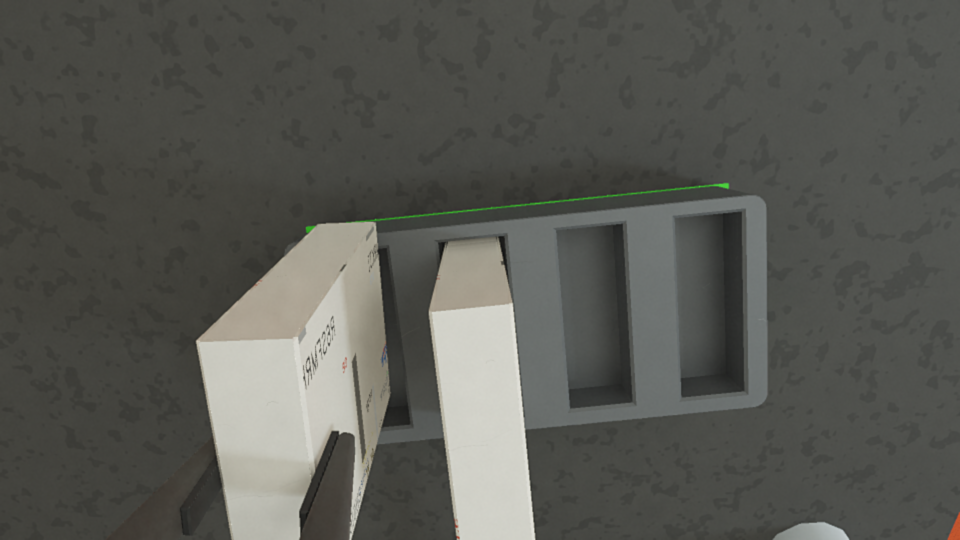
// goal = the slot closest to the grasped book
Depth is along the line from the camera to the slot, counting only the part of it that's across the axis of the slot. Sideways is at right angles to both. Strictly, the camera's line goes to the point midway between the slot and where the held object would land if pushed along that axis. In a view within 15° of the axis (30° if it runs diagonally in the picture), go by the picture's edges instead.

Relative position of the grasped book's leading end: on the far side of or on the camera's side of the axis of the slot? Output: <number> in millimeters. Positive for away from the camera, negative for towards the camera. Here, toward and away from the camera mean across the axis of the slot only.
-13
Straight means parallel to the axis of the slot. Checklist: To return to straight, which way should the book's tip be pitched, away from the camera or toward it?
The tip should be pitched 4° away from the camera.
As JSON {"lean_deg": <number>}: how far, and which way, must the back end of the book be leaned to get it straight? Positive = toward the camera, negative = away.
{"lean_deg": 4}
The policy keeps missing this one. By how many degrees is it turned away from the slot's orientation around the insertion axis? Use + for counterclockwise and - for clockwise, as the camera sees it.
-4°
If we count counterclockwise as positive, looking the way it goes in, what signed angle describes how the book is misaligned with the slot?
-4°
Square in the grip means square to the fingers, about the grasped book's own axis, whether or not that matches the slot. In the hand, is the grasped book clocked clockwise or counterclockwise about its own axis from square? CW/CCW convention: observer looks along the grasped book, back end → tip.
counterclockwise
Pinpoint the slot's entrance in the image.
(366, 343)
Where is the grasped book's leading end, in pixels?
(355, 311)
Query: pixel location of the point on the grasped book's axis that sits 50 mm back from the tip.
(331, 359)
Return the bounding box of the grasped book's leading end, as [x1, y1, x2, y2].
[320, 223, 388, 393]
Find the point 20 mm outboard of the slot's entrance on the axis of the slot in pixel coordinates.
(358, 358)
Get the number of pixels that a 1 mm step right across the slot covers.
2.2
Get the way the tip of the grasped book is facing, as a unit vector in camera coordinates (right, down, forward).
[-0.01, -0.30, 0.96]
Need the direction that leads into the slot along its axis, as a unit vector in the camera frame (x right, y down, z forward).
[-0.01, -0.22, 0.98]
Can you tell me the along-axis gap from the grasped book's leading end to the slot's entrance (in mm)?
6 mm
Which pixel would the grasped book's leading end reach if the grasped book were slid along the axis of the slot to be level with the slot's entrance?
(358, 307)
